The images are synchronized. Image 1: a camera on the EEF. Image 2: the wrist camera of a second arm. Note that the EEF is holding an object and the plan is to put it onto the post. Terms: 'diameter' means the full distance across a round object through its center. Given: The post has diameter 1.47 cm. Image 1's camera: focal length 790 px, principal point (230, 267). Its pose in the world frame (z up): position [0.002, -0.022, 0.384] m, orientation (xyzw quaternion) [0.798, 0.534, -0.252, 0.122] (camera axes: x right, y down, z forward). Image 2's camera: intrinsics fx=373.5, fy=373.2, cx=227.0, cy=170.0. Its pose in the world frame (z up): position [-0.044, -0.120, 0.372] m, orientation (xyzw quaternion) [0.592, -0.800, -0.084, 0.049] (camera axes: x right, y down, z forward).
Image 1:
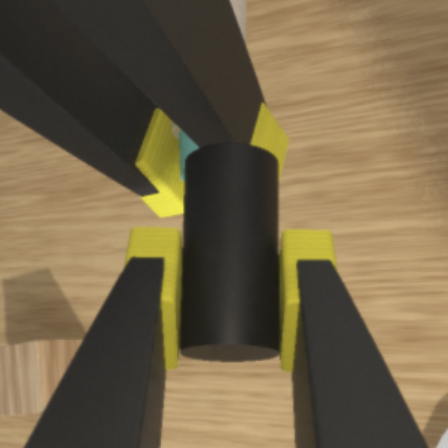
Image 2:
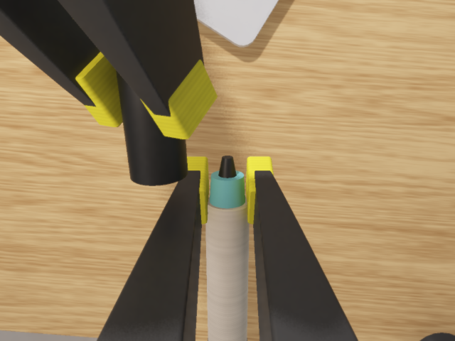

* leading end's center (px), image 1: (231, 162)
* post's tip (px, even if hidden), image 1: (206, 206)
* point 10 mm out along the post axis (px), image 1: (205, 246)
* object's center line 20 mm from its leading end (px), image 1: (230, 256)
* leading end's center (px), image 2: (159, 175)
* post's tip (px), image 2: (227, 157)
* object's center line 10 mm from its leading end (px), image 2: (156, 146)
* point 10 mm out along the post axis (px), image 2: (227, 132)
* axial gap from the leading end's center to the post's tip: 0.6 mm
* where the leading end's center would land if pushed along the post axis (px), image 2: (159, 176)
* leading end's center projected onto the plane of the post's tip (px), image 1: (231, 159)

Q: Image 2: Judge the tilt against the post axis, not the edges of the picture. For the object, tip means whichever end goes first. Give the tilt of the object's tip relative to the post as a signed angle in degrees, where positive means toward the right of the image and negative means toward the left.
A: +2.0°

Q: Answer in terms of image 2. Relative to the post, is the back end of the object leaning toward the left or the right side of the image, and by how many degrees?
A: Toward the left side, 2.0 degrees

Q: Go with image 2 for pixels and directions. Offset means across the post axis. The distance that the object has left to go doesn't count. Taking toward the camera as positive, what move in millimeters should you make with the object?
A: -21.1 mm

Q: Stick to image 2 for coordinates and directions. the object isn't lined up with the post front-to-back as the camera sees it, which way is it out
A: forward, toward the camera

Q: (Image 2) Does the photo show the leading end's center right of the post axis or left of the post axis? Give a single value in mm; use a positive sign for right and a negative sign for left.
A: -24.6
